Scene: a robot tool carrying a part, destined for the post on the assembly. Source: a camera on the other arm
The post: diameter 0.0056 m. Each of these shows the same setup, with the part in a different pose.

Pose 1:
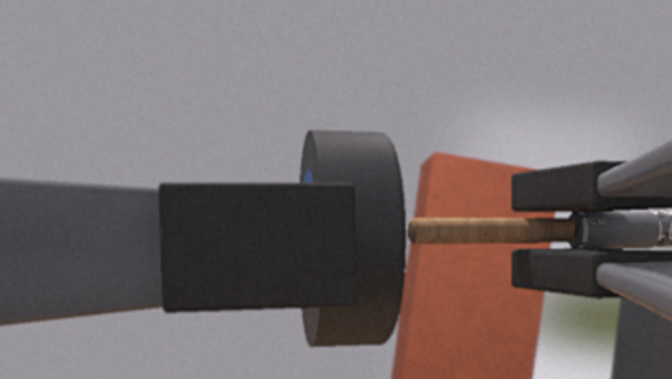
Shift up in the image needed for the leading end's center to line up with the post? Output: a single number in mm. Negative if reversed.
2

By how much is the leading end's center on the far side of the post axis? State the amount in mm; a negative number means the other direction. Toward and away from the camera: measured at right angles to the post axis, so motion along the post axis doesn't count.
0

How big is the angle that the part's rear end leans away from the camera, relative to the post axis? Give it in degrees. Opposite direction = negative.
0

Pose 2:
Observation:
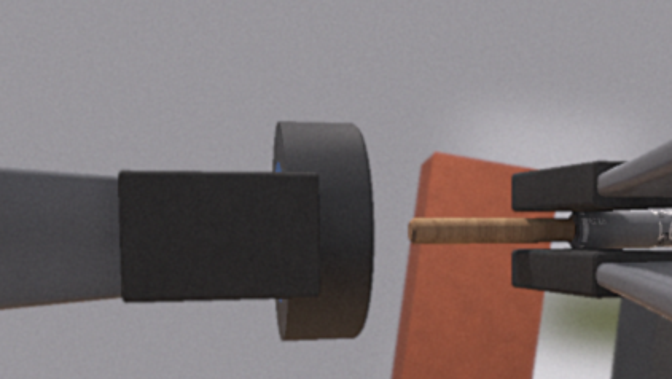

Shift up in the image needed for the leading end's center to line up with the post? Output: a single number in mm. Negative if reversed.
0

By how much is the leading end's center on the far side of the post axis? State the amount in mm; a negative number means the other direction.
0

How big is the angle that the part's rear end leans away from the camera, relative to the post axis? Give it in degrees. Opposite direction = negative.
0

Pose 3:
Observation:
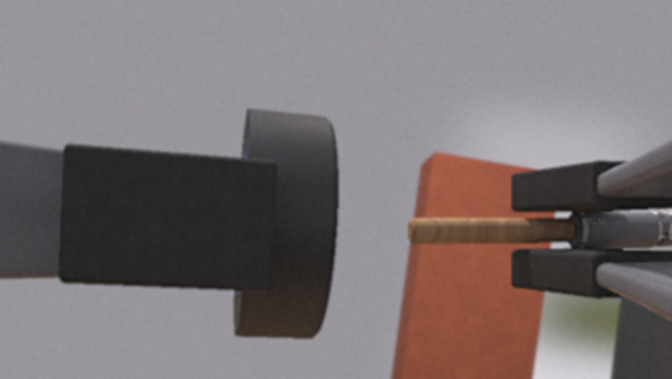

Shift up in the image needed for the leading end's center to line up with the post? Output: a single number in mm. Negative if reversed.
-1

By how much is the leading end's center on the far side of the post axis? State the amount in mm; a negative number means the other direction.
-3

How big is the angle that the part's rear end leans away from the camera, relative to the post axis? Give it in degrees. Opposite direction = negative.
-1

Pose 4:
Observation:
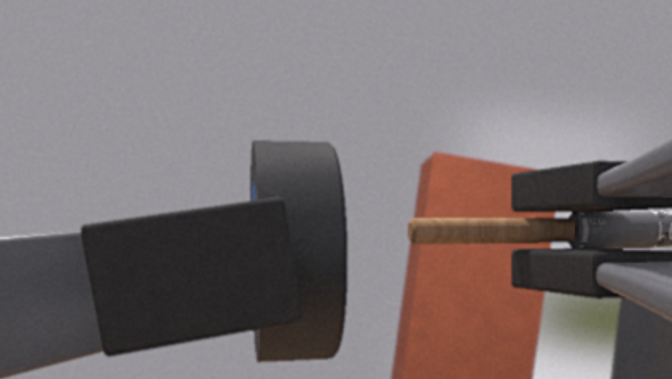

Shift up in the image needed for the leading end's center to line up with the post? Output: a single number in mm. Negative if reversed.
4

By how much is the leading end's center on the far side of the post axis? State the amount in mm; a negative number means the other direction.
0

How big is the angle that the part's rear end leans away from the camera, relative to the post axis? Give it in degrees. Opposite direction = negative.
0

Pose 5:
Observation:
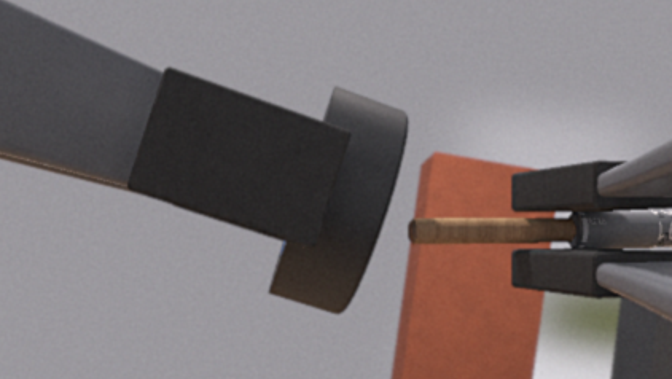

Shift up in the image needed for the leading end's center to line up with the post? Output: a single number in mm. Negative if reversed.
-4

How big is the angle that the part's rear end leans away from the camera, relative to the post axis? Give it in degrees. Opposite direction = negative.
4

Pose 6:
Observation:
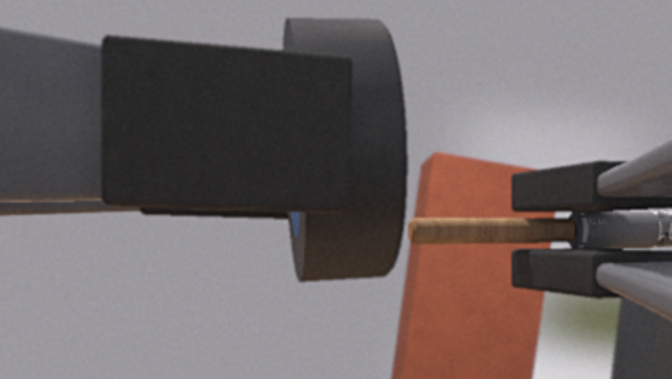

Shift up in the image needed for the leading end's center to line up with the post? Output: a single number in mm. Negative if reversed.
-15

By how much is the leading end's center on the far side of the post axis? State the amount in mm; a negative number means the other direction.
-23

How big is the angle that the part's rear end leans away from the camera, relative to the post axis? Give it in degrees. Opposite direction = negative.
1

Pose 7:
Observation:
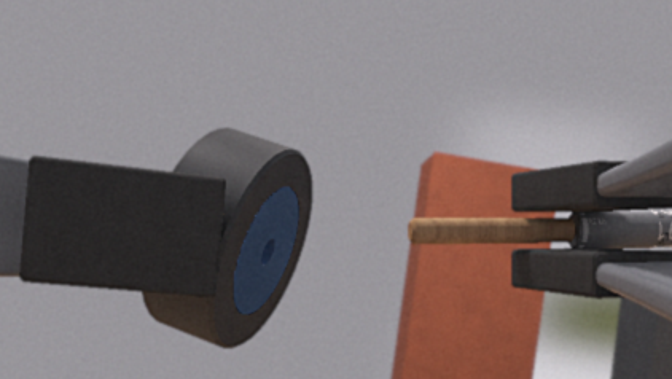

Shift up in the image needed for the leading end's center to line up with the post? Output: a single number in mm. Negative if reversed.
4

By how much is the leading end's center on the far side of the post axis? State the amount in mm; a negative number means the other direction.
6

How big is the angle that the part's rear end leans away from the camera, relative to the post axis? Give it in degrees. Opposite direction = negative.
26

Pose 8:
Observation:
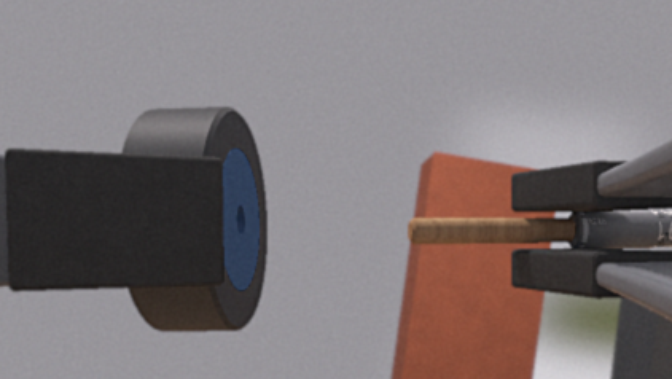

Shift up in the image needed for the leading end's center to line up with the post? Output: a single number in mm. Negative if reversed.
-3

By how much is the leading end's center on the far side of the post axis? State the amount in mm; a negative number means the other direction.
-1

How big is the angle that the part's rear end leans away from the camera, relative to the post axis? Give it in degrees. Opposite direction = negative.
18
